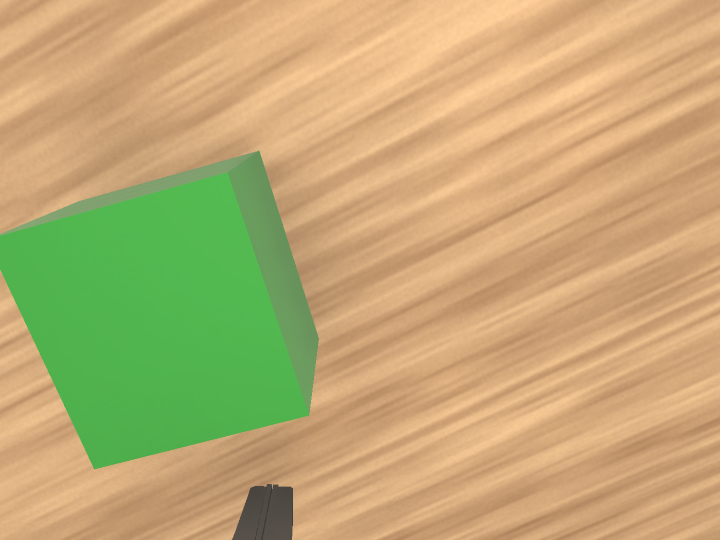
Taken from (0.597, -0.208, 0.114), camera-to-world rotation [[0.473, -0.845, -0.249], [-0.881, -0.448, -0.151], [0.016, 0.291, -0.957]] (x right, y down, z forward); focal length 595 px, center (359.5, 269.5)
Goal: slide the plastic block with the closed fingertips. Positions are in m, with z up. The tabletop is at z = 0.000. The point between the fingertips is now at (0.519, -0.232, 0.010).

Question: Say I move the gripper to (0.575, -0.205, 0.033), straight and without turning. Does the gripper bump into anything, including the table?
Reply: Yes
